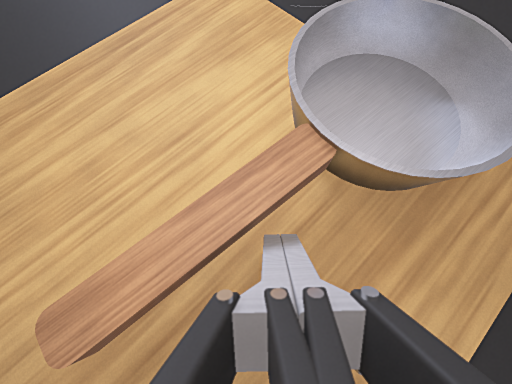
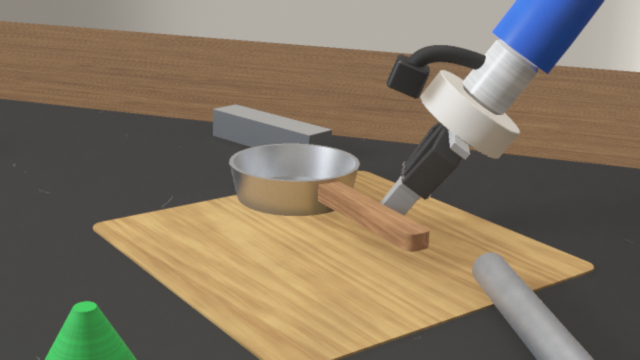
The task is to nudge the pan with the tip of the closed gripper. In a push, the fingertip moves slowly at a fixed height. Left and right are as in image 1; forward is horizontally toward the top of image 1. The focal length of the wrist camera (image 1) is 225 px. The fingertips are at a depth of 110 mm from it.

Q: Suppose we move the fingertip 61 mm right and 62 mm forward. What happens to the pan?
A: It slides, and turns counterclockwise by about 20° (seen from above).

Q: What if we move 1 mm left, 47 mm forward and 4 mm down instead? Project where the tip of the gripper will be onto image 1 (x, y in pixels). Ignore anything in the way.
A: (275, 170)

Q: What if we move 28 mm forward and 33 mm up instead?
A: (284, 173)
